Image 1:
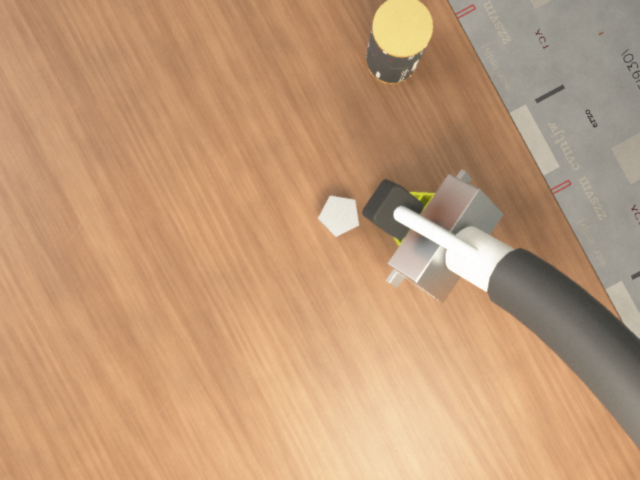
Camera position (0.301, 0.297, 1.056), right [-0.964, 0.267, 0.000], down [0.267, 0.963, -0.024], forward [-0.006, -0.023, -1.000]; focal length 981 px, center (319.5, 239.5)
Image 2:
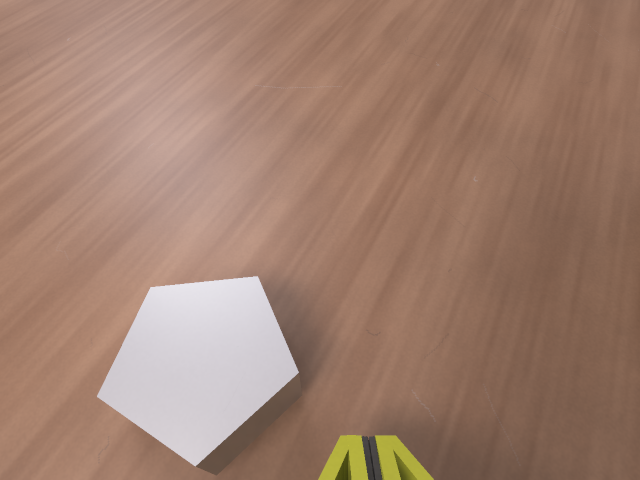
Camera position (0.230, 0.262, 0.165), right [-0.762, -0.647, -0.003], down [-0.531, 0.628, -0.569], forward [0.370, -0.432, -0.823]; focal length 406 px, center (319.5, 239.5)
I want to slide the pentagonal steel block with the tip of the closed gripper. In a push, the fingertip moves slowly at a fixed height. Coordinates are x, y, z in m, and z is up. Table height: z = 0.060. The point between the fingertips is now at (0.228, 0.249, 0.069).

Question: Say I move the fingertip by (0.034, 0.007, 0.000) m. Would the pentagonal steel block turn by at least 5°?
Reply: No.
